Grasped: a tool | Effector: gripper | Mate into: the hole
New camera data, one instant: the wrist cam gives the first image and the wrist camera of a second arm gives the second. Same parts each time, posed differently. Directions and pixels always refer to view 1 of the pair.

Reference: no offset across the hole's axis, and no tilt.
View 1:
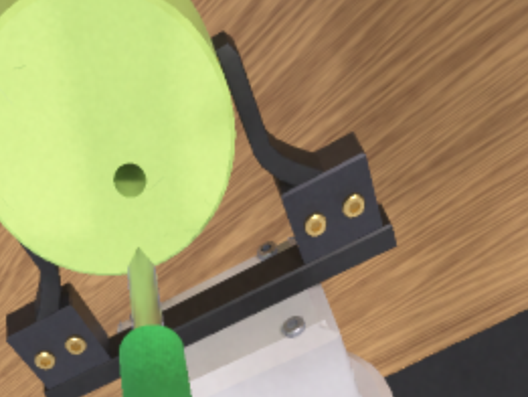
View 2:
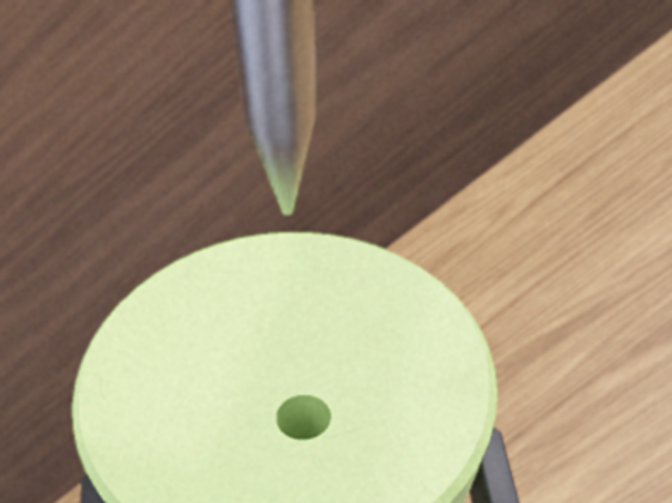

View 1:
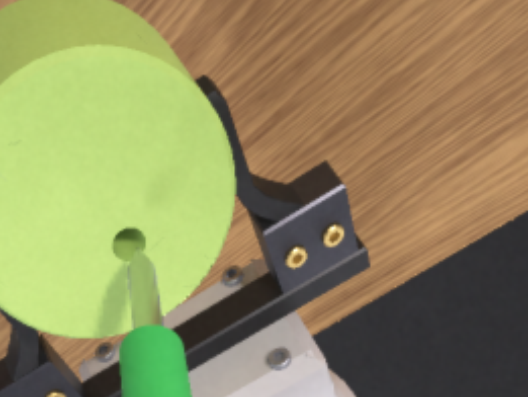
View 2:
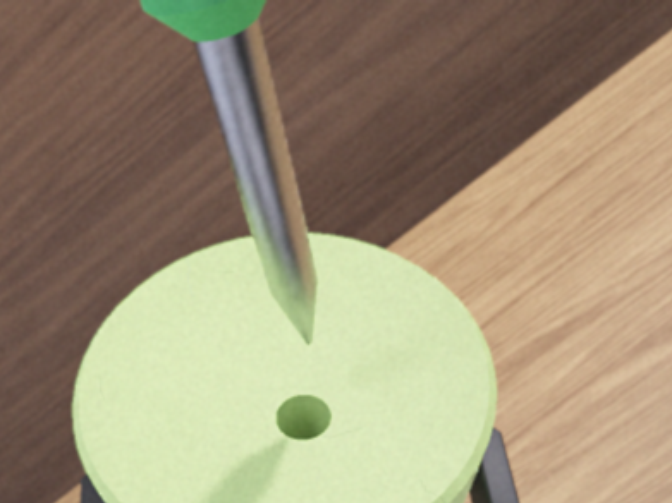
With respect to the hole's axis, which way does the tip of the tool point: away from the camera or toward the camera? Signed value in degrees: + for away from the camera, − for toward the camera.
7
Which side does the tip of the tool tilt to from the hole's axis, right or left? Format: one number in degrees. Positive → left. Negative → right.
-10

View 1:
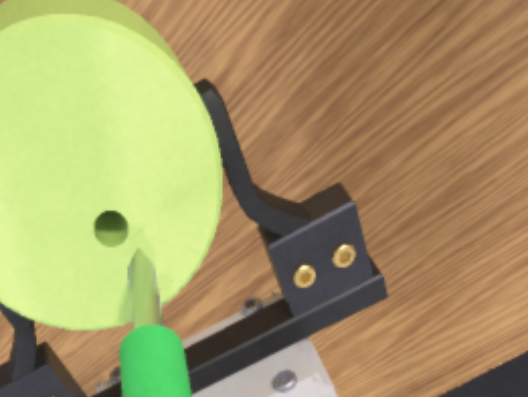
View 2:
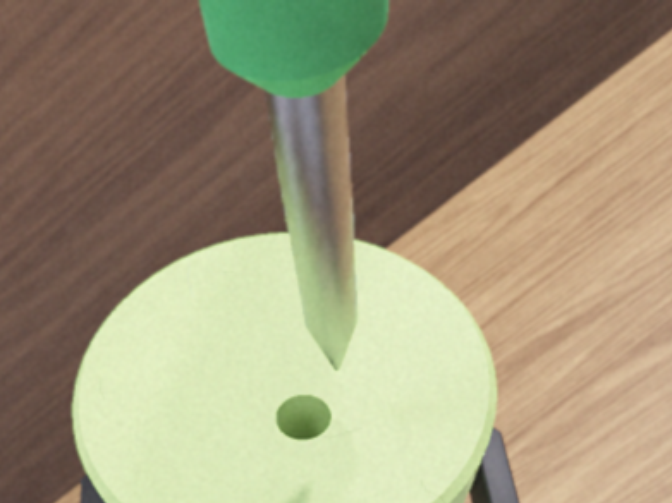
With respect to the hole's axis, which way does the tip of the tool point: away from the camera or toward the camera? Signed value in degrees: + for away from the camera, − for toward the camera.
-4
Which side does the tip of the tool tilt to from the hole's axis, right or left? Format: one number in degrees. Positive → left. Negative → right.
-4

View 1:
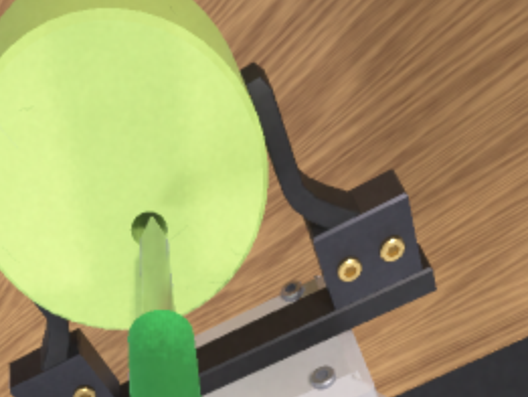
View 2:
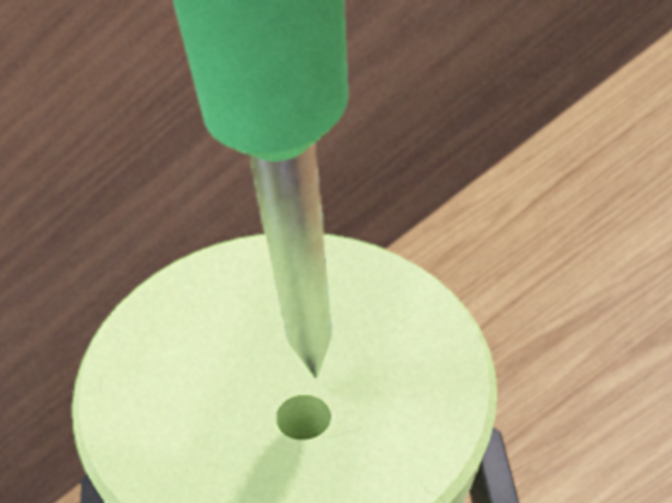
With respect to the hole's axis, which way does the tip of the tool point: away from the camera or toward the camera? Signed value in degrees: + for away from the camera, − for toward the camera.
-5
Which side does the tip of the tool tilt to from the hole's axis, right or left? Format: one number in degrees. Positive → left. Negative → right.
-3

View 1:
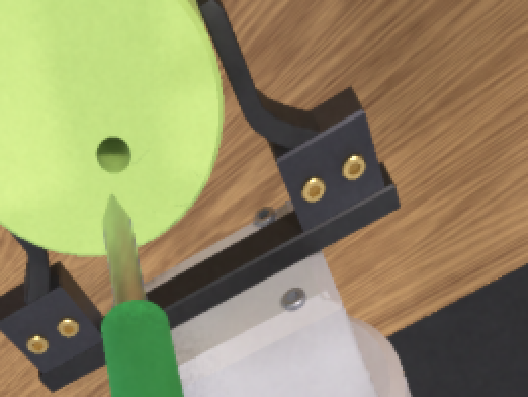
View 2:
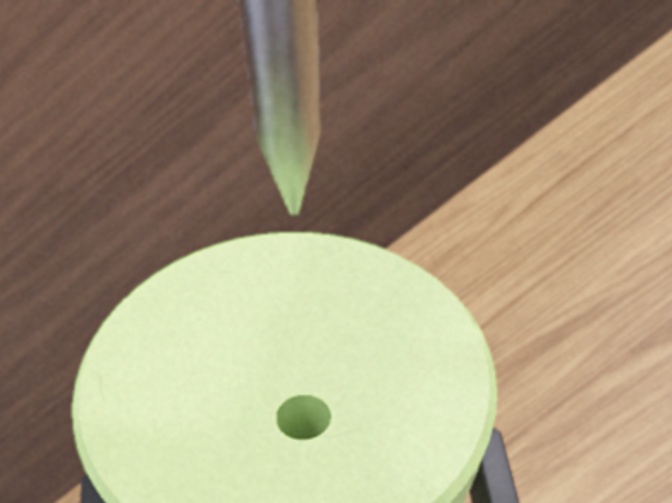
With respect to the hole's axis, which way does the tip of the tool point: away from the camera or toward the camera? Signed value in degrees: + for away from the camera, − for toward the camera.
-6
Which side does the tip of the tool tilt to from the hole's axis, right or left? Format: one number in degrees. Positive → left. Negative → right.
2
